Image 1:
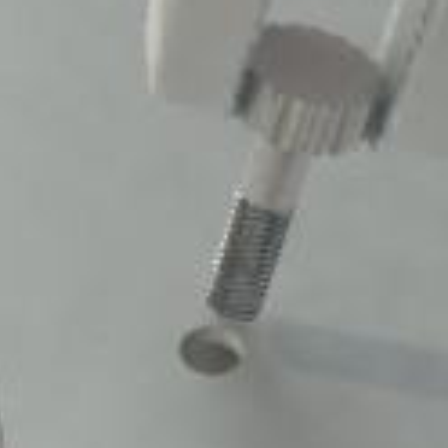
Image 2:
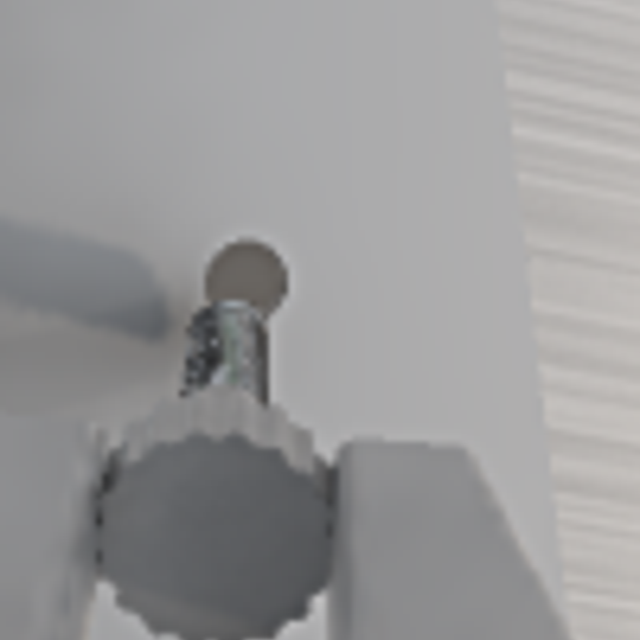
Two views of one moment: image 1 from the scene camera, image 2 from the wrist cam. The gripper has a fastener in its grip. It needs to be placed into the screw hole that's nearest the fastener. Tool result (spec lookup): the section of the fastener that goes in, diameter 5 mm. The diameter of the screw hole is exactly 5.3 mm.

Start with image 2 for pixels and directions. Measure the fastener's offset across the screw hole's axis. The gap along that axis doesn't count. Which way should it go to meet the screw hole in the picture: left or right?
Right

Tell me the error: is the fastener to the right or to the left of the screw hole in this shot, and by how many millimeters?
To the left, 1.6 millimeters

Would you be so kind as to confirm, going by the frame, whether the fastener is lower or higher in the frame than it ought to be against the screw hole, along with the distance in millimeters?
Lower, 2.7 mm

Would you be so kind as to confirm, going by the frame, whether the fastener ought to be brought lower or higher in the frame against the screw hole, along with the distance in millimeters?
Higher, 2.7 mm

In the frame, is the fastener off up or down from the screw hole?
down

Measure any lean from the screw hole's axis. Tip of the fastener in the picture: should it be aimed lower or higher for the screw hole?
lower

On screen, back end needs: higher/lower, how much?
Higher, 13.0°

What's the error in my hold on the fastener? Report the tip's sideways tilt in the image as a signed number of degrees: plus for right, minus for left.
14.5°

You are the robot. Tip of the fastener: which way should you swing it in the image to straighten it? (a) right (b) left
b
